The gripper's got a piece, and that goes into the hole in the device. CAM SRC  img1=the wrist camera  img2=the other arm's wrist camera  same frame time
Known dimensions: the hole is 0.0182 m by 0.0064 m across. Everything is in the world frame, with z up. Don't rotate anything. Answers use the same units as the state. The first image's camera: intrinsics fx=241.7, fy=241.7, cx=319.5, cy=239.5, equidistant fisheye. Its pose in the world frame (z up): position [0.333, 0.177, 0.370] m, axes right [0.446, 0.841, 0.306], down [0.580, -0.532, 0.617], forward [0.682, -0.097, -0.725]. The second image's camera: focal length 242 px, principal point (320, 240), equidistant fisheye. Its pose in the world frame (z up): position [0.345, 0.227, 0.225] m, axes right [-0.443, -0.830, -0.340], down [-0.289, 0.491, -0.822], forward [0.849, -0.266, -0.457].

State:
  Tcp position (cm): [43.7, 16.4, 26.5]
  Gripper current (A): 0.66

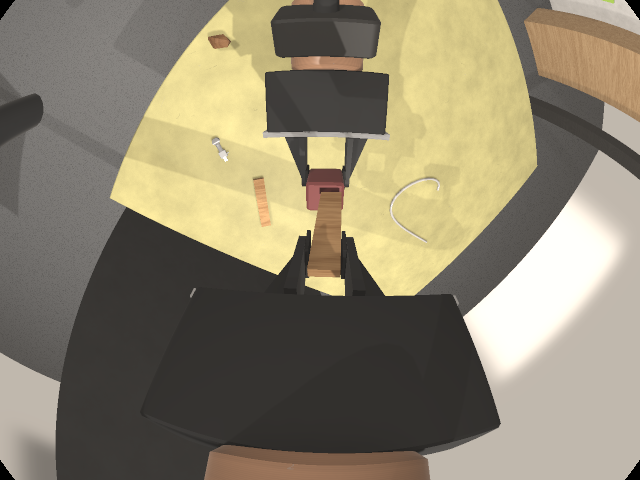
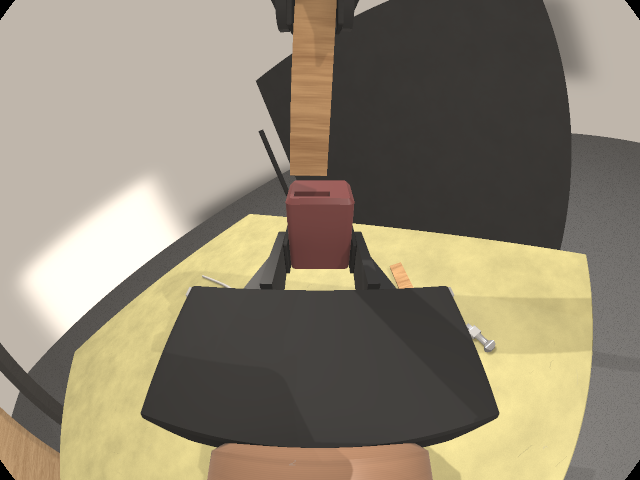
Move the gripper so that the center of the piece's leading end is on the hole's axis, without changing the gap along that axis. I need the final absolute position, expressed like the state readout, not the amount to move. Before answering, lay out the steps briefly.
Now at [43.7, 16.4, 26.5]
Move by [0.0, -0.2, 0.0]
x: 43.7 + 0.0 = 43.7
y: 16.4 - 0.2 = 16.2
z: 26.5 + 0.0 = 26.5
Final answer: [43.7, 16.2, 26.5]

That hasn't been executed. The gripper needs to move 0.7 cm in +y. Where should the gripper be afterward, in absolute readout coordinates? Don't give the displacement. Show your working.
Now at [43.7, 16.4, 26.5]
Move by [0.0, 0.7, 0.0]
x: 43.7 + 0.0 = 43.7
y: 16.4 + 0.7 = 17.1
z: 26.5 + 0.0 = 26.5
Final answer: [43.7, 17.1, 26.5]
